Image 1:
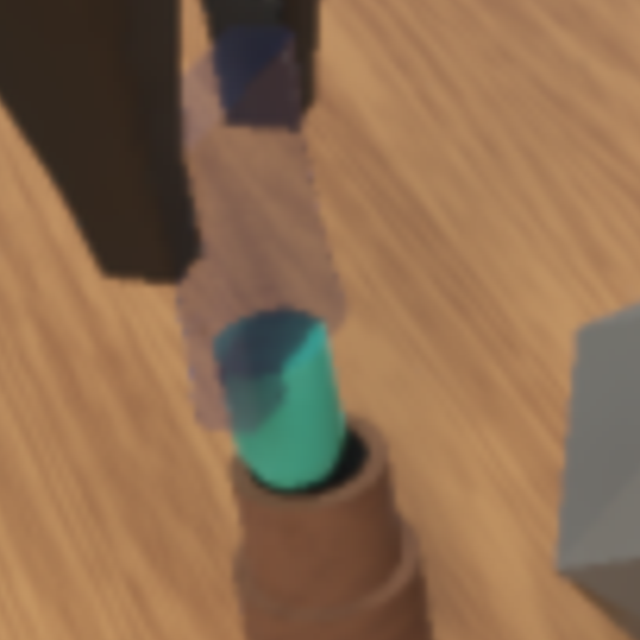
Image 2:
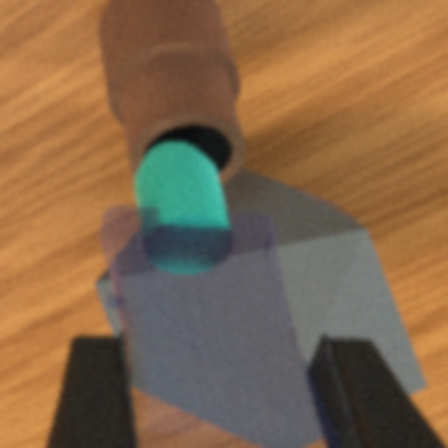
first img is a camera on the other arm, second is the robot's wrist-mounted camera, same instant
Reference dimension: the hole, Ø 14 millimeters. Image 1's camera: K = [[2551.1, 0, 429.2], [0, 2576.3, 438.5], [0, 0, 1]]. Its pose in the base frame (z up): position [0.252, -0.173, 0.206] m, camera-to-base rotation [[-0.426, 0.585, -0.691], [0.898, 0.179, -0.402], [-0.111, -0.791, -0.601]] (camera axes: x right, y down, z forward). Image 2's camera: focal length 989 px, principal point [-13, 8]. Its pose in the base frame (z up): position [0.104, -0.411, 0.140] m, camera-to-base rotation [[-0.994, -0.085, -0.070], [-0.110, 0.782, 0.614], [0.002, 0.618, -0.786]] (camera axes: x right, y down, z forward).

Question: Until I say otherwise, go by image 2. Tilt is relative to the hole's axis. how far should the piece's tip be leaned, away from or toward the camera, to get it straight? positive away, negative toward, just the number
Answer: -2.3°
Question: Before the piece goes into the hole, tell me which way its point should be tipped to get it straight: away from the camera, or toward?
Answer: Toward
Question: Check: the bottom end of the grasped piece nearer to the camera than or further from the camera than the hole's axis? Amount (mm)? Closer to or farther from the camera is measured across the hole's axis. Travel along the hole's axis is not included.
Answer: Nearer, 0.8 mm
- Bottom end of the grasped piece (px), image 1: [296, 462]
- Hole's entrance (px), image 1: [308, 459]
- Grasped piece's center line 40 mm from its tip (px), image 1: [226, 152]
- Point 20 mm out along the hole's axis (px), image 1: [282, 312]
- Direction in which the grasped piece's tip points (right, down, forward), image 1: [0.15, 0.79, 0.59]
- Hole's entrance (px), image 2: [187, 155]
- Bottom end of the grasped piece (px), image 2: [171, 163]
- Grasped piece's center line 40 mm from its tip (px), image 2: [220, 395]
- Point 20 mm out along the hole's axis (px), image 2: [210, 259]
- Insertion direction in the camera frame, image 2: [0.00, -0.62, 0.79]
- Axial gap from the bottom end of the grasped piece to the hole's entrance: 1.7 mm
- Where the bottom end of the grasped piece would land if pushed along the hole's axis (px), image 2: [170, 155]
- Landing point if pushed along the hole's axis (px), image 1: [298, 474]
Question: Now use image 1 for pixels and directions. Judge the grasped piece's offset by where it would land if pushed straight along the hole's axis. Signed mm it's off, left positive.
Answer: 1.4 mm
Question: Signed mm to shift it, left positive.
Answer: -1.4 mm
